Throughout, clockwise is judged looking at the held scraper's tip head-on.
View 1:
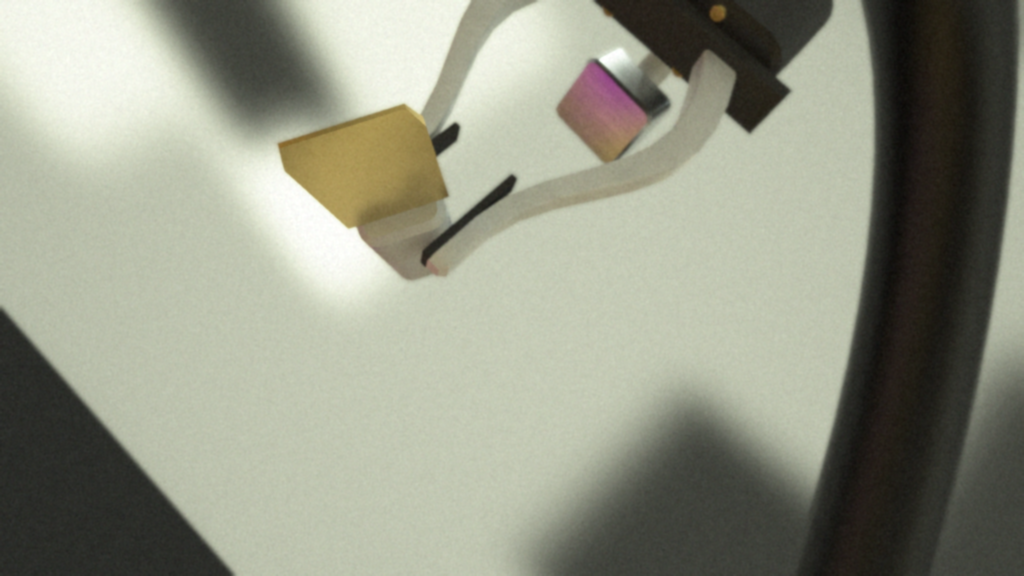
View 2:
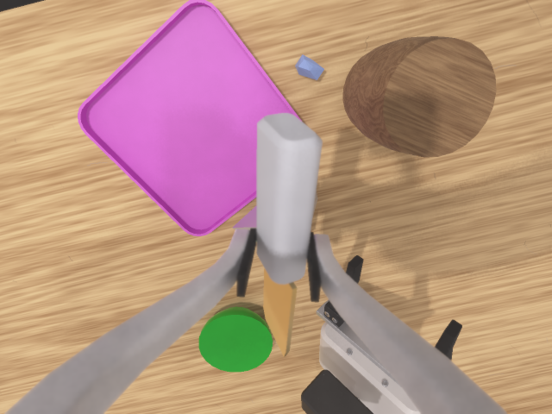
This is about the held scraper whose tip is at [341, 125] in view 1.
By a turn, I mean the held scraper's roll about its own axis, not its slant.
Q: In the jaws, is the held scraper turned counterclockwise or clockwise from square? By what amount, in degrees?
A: Clockwise, 28 degrees
